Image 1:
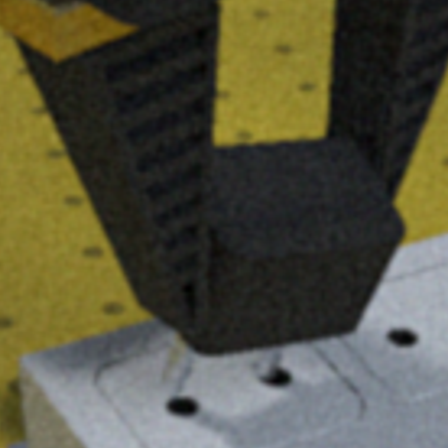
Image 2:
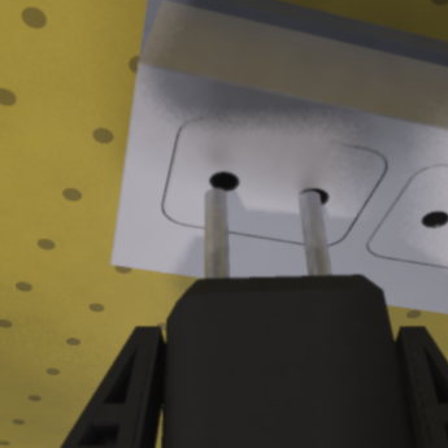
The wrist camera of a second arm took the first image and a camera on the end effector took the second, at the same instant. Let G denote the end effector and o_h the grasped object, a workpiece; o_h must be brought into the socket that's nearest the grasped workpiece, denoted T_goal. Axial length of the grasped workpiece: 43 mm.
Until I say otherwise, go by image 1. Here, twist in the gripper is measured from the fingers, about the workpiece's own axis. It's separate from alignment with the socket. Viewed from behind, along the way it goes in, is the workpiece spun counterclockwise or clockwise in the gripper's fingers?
clockwise
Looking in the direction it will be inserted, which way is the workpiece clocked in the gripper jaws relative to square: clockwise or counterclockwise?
Clockwise
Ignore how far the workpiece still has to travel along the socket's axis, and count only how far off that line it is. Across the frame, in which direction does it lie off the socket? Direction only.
left
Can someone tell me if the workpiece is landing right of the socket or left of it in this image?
It's landing left of it.
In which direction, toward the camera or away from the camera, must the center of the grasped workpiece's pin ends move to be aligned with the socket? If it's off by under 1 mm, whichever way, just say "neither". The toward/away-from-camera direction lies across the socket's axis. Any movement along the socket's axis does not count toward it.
neither
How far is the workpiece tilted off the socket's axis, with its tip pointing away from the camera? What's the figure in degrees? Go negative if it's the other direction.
7.8
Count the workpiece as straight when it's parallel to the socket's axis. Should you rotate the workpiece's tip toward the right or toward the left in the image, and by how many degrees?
Toward the right, 15.4°
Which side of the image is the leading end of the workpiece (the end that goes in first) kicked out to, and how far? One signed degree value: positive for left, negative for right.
15.4°
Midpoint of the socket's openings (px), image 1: [230, 391]
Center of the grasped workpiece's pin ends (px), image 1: [217, 378]
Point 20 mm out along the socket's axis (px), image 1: [234, 293]
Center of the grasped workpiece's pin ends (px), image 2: [263, 193]
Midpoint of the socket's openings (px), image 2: [270, 190]
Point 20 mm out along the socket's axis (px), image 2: [270, 286]
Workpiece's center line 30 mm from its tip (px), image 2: [278, 376]
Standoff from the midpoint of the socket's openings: 2.3 mm
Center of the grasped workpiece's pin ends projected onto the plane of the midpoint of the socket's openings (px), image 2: [263, 183]
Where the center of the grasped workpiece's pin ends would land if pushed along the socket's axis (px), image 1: [216, 389]
